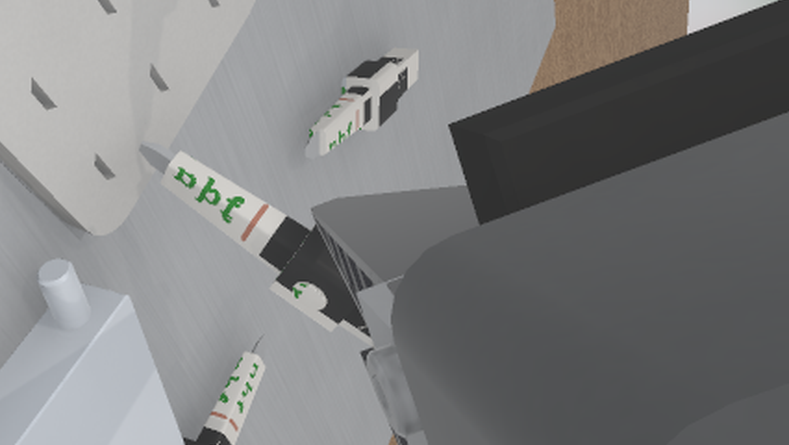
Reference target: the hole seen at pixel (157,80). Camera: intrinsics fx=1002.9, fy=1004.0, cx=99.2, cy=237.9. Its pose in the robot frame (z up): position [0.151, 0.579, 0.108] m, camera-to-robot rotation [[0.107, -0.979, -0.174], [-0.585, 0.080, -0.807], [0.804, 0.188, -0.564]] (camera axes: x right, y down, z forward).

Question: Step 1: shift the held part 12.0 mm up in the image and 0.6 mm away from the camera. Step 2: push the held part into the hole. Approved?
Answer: No. Tilt the held part's tail end 17° up in the image and 26° towards the camera, pivoting on its tip. Twist it 19° counterclockwise, as seen from its tail end. Then make that move, and push it straight in.
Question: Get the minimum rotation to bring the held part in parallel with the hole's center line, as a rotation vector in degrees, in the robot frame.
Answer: [-22, 21, -4]
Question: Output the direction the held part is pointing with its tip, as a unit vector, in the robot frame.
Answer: [0.45, 0.31, -0.84]
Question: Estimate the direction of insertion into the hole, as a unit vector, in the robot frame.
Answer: [0.11, -0.07, -0.99]
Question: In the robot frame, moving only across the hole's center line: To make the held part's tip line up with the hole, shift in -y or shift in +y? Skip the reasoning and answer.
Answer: -y
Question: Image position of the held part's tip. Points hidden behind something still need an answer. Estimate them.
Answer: [140, 146]
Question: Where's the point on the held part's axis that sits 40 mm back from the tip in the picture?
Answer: [328, 276]
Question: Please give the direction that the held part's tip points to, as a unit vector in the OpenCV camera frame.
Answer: [-0.81, -0.57, 0.15]
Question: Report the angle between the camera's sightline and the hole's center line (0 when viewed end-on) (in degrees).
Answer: 54°
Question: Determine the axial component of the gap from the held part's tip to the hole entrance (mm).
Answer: 0.9 mm
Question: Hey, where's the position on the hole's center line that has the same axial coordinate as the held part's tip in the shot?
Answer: [161, 81]
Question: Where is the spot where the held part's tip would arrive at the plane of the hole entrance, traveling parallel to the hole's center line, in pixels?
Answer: [136, 144]
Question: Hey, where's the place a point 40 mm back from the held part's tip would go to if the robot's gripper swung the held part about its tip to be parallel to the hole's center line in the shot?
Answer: [339, 210]
